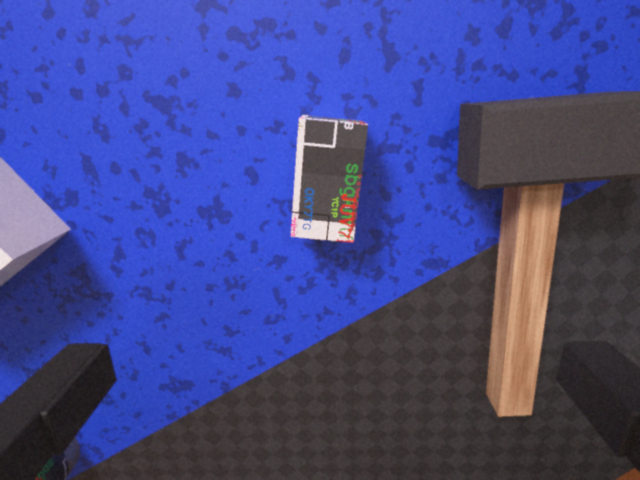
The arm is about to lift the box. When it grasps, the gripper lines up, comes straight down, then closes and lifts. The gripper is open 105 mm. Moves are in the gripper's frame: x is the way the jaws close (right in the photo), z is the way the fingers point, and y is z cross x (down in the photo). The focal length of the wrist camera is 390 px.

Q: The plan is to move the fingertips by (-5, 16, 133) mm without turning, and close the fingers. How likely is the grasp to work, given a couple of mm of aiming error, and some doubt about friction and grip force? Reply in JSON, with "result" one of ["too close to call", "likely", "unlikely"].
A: {"result": "too close to call"}

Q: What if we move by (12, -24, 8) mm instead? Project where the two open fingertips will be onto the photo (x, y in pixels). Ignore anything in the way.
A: (160, 257) and (616, 252)

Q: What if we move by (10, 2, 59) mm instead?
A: (220, 266) and (499, 263)

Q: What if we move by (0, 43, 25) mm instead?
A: (178, 419) and (492, 420)

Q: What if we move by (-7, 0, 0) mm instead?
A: (83, 361) and (527, 360)

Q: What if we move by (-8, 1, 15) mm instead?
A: (113, 329) and (497, 327)

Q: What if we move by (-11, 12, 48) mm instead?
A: (157, 303) and (447, 301)

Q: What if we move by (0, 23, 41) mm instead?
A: (186, 341) and (481, 340)

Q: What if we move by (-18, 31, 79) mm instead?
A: (178, 307) and (409, 305)
